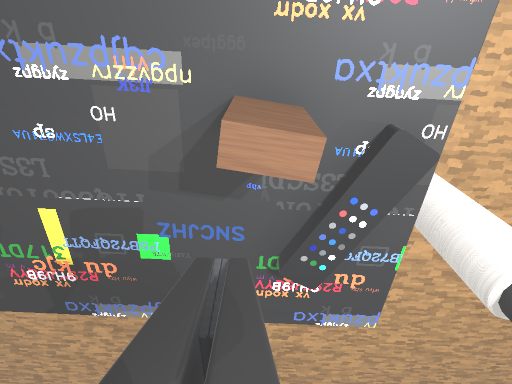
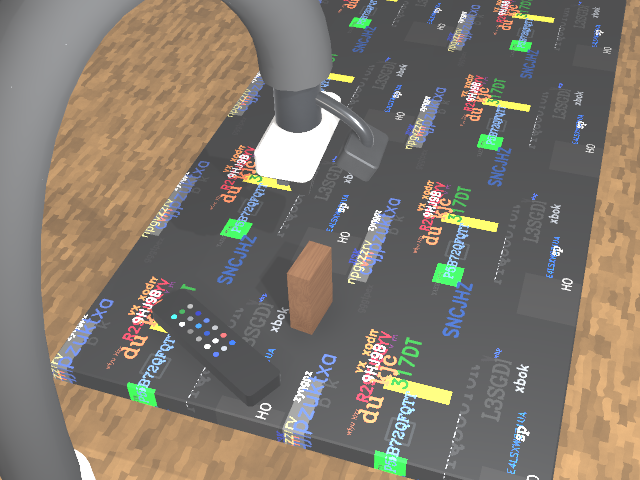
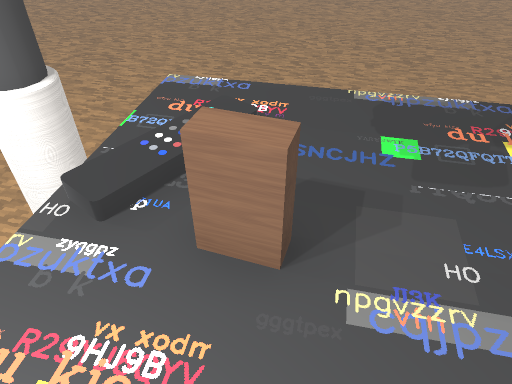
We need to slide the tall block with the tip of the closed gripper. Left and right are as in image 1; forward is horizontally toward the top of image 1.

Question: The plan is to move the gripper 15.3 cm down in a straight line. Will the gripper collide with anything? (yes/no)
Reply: yes
